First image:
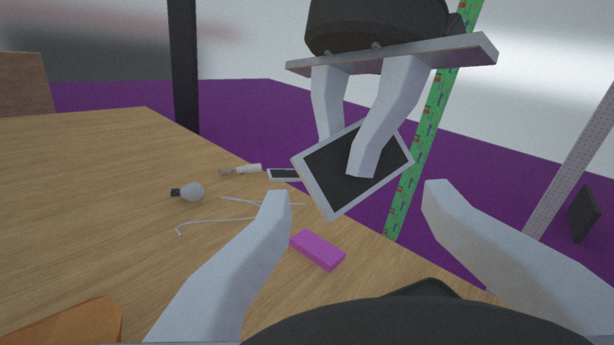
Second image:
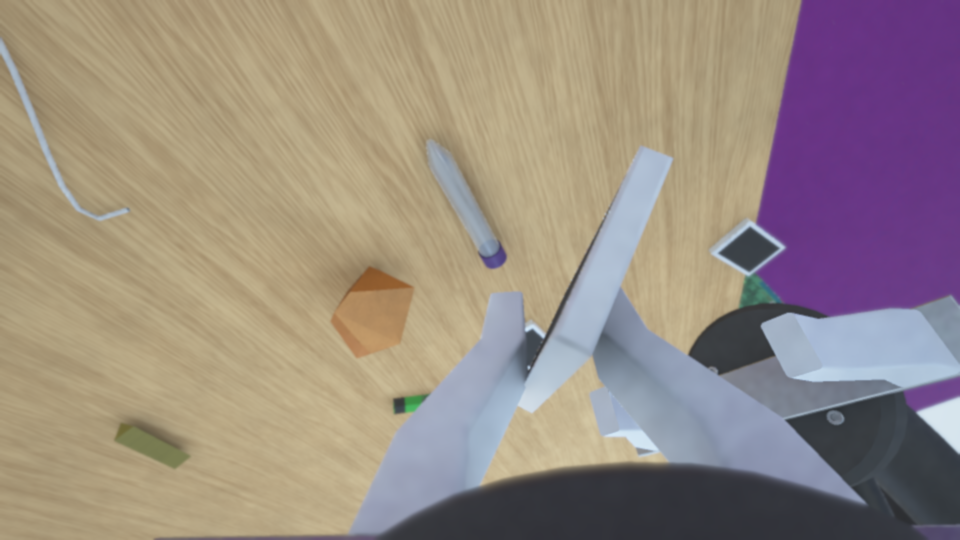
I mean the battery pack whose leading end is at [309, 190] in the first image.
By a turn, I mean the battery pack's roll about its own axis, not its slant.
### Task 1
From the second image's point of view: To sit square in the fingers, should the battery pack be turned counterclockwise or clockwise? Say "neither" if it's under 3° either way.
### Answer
counterclockwise
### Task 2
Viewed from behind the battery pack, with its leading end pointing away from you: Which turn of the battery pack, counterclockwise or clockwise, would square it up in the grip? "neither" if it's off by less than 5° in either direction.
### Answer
counterclockwise
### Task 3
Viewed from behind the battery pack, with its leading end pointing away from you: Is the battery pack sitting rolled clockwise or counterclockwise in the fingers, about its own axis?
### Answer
clockwise
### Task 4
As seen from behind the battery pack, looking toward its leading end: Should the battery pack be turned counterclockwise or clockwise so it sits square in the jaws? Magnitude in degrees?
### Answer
counterclockwise, 29°
